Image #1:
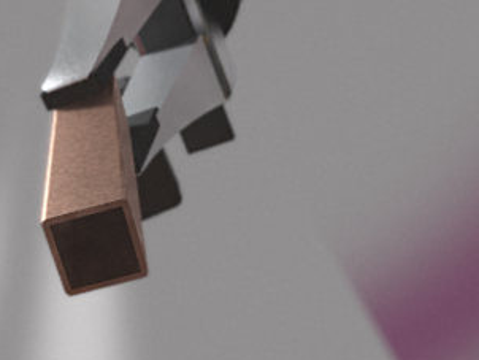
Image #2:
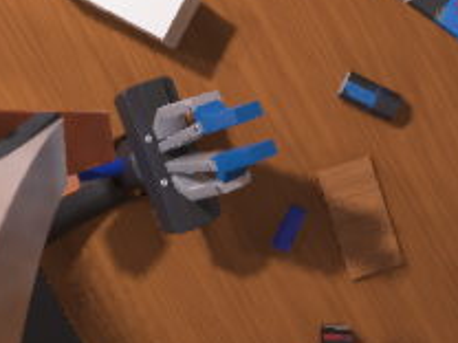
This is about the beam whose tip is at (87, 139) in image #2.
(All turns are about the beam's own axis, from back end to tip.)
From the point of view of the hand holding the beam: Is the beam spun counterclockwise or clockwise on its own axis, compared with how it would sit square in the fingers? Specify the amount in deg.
Counterclockwise, 9 degrees
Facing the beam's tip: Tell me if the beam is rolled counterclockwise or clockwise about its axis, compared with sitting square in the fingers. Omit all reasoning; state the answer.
Clockwise
